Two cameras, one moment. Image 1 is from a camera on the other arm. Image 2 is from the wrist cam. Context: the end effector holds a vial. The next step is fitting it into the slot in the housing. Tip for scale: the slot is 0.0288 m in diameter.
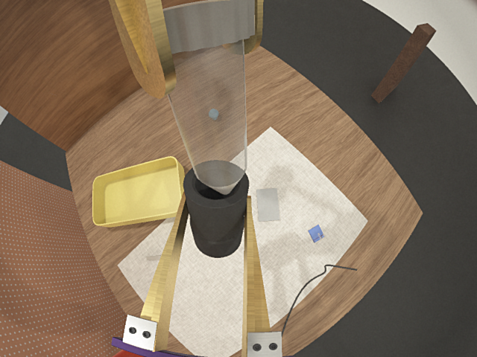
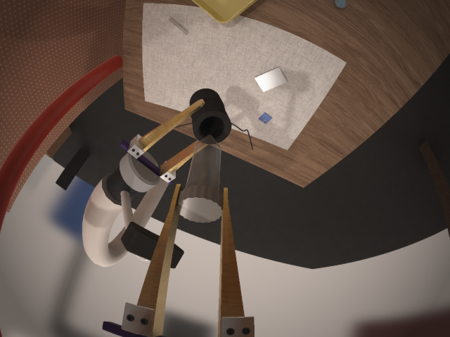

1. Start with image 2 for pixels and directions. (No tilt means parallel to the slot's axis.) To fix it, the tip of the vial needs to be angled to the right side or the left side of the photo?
It needs to be angled to the left side.

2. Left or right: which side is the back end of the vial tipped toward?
Left
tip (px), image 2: (209,137)
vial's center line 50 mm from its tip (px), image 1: (213,128)

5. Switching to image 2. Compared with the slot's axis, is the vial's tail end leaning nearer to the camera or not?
yes
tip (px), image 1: (225,189)
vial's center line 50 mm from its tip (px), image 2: (205,166)
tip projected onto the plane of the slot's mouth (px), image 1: (225,191)

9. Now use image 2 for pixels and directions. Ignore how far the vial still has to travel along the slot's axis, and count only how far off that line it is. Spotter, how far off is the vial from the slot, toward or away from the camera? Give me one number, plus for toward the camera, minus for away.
-9.6 mm

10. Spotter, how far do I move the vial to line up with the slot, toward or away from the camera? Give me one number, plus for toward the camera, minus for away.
+9.6 mm
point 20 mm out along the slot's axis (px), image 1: (215,157)

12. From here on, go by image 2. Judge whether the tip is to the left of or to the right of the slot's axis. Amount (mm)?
left, 5.6 mm

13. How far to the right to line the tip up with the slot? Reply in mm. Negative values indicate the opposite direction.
5.6
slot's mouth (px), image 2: (212,128)
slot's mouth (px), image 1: (216,180)
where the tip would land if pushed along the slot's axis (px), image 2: (209,136)
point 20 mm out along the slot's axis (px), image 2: (215,137)

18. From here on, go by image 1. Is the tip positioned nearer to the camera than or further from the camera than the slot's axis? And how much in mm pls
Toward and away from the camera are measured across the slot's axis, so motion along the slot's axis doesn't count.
nearer, 9.3 mm

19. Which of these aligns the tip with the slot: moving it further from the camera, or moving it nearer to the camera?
further
